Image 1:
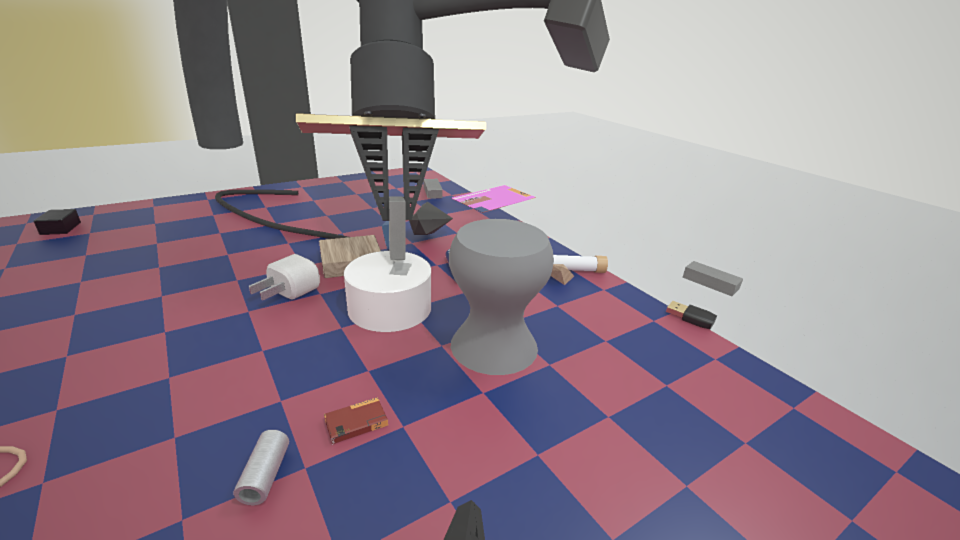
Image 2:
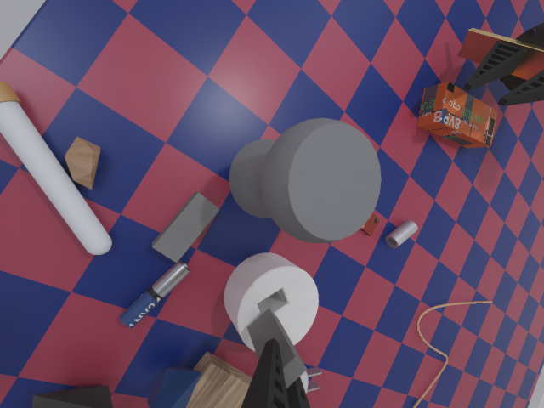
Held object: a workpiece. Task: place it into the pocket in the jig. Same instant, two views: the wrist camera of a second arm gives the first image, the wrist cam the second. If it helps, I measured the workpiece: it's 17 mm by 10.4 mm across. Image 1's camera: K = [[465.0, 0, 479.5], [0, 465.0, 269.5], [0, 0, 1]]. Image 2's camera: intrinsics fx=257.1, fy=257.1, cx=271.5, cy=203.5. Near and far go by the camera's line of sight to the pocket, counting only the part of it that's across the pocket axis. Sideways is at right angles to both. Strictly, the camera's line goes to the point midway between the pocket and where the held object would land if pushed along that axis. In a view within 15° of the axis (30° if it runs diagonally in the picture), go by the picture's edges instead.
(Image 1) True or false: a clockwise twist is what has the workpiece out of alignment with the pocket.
False
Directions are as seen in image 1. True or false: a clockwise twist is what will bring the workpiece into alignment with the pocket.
True
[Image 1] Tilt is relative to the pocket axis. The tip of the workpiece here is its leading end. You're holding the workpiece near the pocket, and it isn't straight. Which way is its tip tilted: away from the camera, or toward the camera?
toward
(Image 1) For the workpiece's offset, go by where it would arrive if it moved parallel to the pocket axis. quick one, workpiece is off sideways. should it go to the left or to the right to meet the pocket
to the right
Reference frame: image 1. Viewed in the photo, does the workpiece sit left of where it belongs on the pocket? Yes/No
Yes
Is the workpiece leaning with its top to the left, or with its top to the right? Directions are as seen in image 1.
Top to the right
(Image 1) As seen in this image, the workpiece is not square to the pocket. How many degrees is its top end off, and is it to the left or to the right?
2 degrees, to the right
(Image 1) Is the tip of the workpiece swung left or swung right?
It's swung left.
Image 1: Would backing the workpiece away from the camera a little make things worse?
Yes
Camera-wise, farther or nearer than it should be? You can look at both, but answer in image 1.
Farther
